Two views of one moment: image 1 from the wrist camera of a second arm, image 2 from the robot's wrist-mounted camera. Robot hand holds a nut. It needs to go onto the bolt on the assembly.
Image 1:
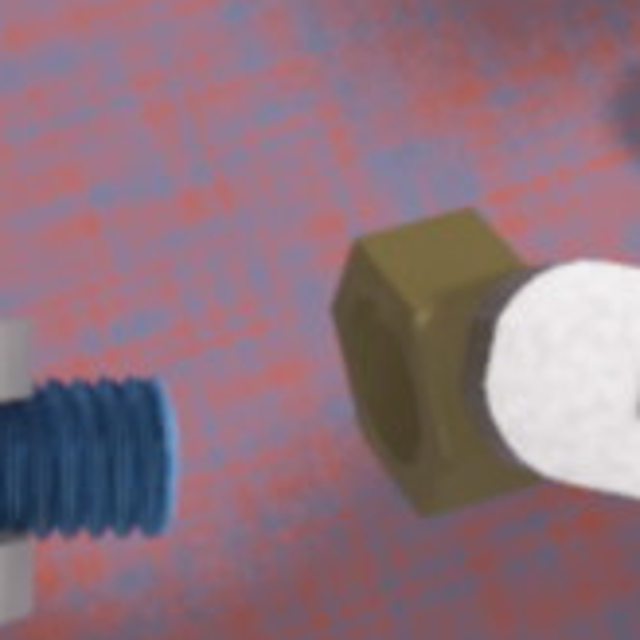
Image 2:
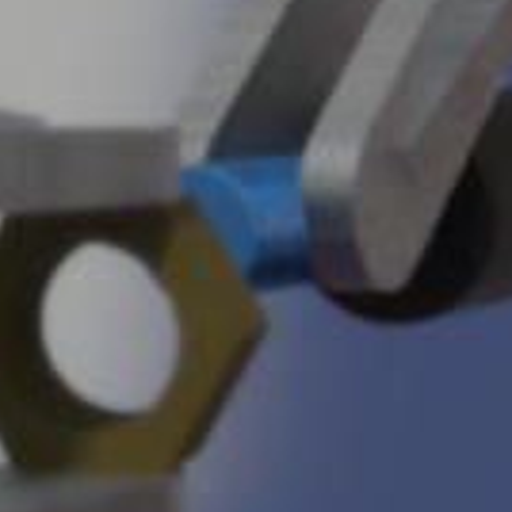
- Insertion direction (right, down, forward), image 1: [-0.97, 0.00, -0.24]
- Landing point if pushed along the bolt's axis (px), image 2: x=244, y=300
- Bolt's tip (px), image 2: x=193, y=233
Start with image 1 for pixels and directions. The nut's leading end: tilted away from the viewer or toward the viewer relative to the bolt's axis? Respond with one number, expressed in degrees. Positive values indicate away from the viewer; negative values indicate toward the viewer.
1
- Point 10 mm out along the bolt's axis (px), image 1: x=358, y=451
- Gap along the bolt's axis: 12.6 mm
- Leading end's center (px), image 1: x=384, y=380
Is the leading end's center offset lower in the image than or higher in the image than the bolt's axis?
Higher
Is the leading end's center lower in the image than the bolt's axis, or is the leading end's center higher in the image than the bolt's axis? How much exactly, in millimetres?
Higher, 3.5 mm
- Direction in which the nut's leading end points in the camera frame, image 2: [0.20, -0.01, 0.98]
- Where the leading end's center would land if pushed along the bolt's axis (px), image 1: x=141, y=385
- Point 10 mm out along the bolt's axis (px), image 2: x=99, y=246
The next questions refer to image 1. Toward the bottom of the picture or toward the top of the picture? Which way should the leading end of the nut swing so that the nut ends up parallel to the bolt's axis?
Up
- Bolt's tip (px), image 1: x=159, y=456
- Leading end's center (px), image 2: x=127, y=322
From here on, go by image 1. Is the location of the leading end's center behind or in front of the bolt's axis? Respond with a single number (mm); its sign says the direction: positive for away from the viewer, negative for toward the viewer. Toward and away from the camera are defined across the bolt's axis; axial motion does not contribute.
3.3
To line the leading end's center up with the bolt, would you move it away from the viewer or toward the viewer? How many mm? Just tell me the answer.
Toward, 3.3 mm
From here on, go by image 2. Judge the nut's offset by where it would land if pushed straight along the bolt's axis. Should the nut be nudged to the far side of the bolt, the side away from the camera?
Yes
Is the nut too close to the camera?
Yes.
